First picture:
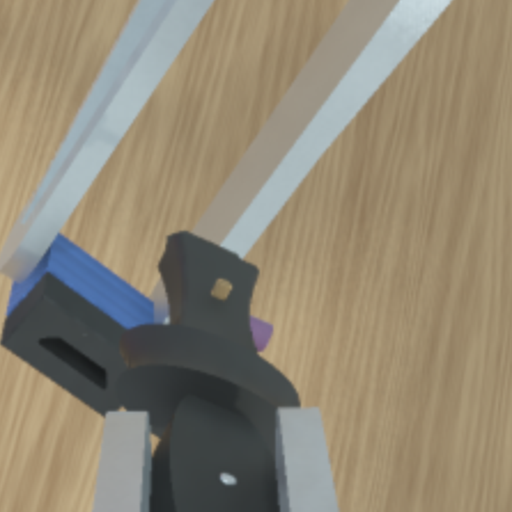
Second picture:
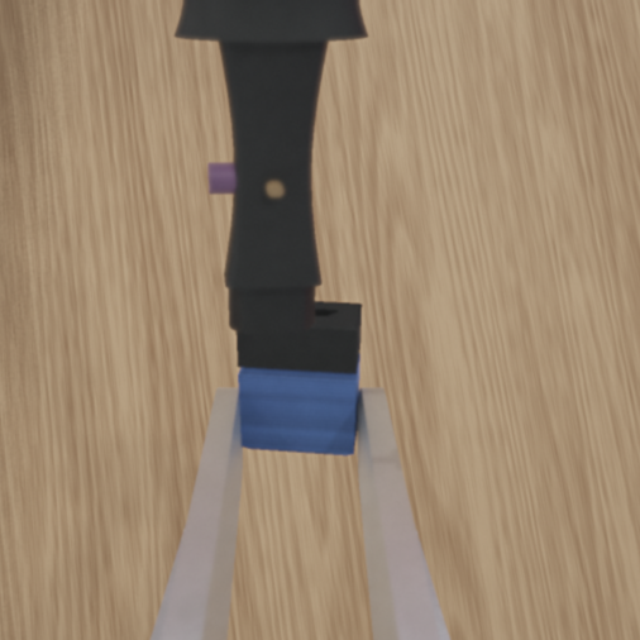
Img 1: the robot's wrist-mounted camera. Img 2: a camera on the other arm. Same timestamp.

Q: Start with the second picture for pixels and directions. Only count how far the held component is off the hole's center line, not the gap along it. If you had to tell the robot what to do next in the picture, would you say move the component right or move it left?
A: I'd say move it right.
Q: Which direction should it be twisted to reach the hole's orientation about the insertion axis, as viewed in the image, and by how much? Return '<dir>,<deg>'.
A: clockwise,14.0
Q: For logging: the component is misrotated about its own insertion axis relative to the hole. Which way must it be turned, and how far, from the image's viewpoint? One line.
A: clockwise 14.0 degrees
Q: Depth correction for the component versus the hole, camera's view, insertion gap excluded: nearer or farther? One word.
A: farther
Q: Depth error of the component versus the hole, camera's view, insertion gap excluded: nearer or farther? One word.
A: nearer
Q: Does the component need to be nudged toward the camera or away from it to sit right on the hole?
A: Away from it
